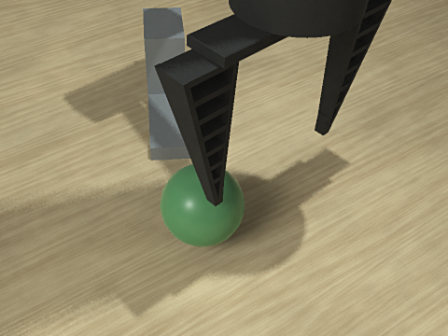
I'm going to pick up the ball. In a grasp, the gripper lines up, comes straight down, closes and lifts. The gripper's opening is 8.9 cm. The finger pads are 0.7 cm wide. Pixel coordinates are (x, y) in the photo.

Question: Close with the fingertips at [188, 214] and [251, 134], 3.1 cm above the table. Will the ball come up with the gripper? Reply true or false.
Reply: false
